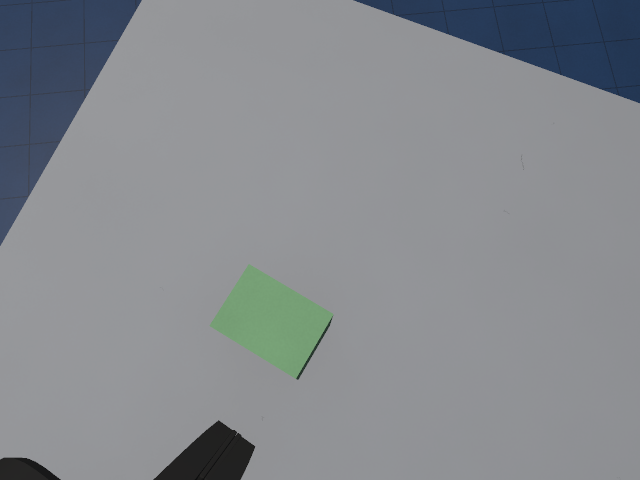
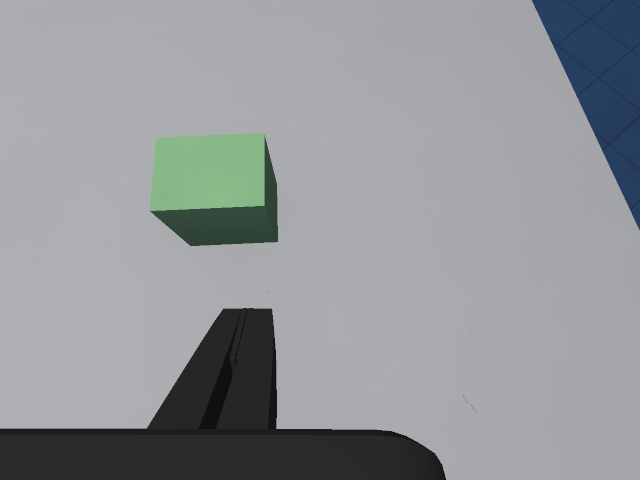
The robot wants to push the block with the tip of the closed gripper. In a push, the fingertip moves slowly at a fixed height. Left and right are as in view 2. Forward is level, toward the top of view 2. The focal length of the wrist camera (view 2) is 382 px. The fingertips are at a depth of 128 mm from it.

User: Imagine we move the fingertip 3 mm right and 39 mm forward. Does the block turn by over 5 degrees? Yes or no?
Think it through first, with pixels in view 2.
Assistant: The push goes from (249, 320) to (263, 211).
In view 2, it goes mostly up.
The center of mass is at (223, 195). Projected to the push's height, it's at (229, 205).
The push's line passes right of the center of mass.
Pushing up, right of the center of mass, turns it counterclockwise.
Answer: Yes
